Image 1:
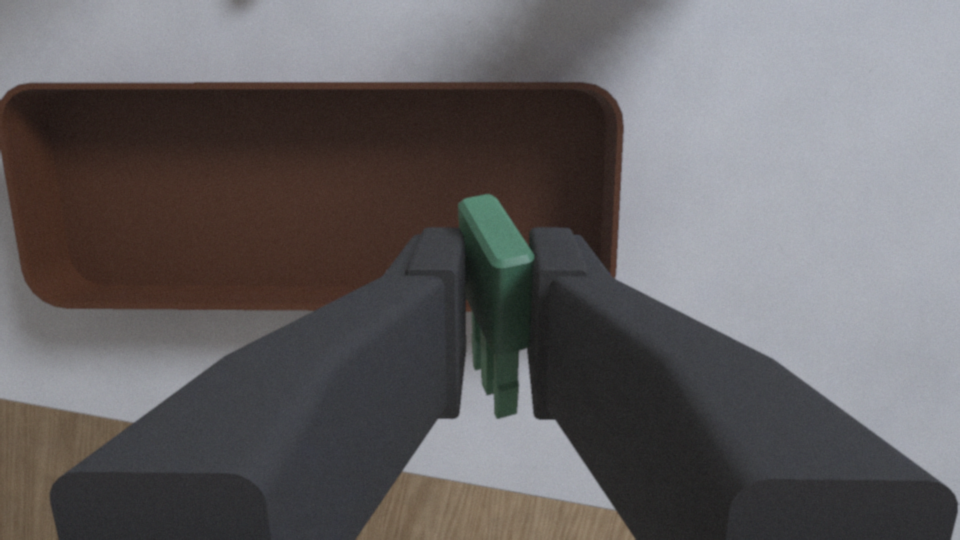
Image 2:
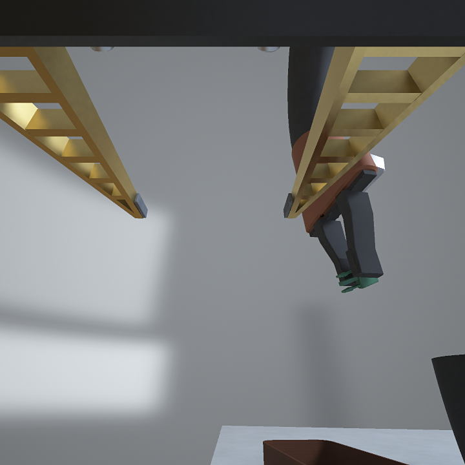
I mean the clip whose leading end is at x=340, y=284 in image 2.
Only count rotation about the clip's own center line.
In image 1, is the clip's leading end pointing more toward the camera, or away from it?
Away

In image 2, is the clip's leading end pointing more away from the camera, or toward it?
Toward

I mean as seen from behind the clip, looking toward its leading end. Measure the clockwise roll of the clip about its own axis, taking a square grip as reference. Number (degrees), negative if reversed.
-20

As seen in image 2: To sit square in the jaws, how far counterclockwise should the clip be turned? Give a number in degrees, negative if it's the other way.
20

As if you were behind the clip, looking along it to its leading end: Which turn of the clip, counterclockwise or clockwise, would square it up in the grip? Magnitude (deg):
Clockwise, 20°

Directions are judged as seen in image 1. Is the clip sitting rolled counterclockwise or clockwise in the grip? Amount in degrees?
Counterclockwise, 20°
